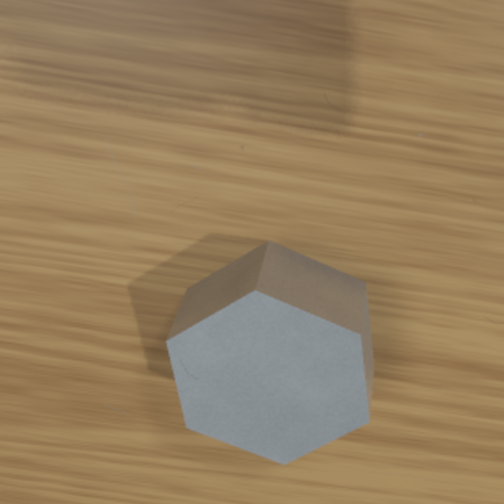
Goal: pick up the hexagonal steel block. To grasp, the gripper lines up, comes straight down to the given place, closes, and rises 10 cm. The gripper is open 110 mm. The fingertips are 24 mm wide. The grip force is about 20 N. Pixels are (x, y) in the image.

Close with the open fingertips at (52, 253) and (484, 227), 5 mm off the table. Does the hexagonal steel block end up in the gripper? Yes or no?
No
